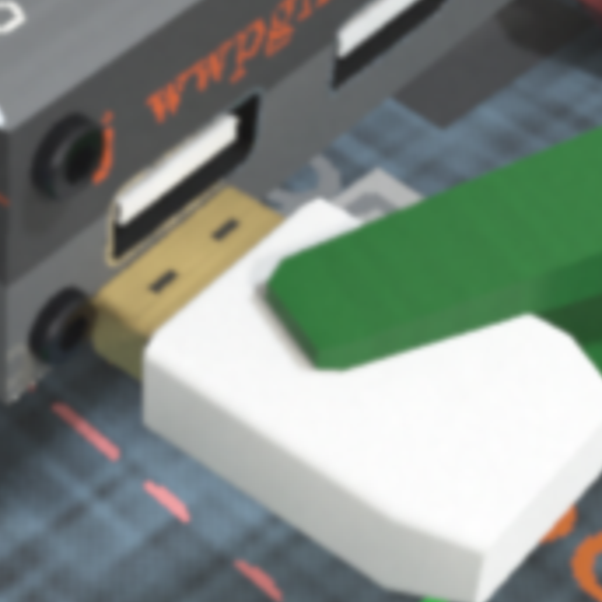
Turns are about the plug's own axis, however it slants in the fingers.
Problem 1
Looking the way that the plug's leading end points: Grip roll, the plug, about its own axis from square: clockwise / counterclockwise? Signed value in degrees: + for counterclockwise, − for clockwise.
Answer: 2
